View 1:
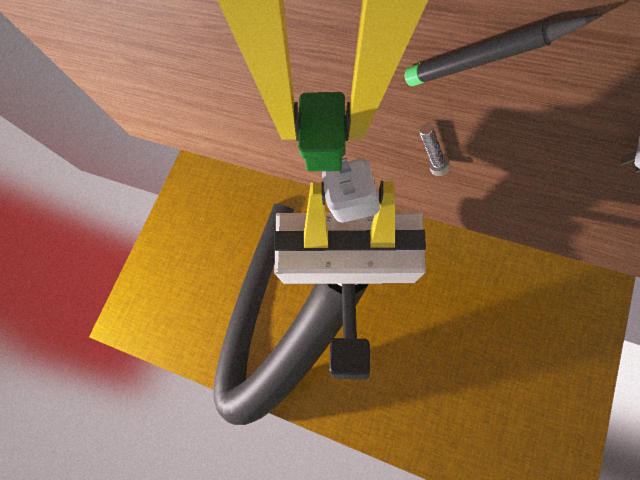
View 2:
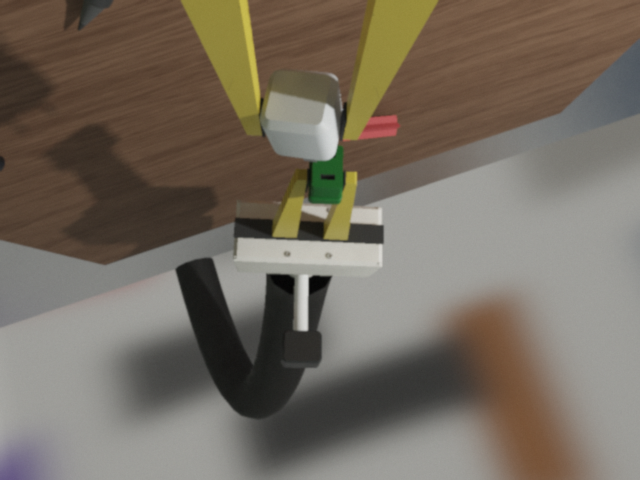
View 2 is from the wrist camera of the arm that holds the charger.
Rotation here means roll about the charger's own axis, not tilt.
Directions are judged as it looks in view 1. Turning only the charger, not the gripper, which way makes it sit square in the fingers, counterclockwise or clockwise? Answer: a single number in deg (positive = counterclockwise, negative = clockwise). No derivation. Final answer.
-10
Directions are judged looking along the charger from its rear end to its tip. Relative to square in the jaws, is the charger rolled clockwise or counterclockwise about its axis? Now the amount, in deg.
clockwise, 10°
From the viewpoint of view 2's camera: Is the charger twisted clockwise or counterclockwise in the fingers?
clockwise
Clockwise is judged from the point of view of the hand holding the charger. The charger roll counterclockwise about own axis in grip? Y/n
no
